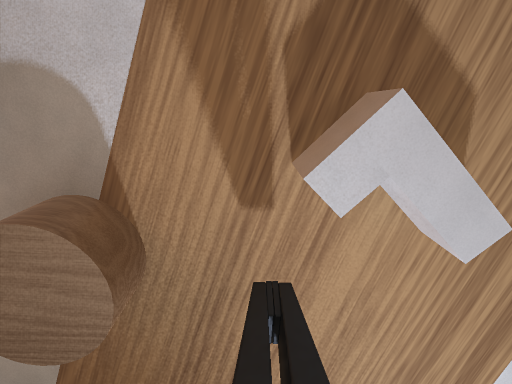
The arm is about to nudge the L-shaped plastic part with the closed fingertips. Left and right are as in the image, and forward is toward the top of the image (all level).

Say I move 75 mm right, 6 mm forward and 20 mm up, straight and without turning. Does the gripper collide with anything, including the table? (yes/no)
no

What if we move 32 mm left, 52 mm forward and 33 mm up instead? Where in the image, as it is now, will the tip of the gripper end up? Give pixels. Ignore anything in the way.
[166, 208]

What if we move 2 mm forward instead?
[270, 291]

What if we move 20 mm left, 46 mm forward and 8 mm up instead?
[219, 202]

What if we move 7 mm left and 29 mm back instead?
[255, 347]

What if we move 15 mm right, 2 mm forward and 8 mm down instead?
[302, 279]
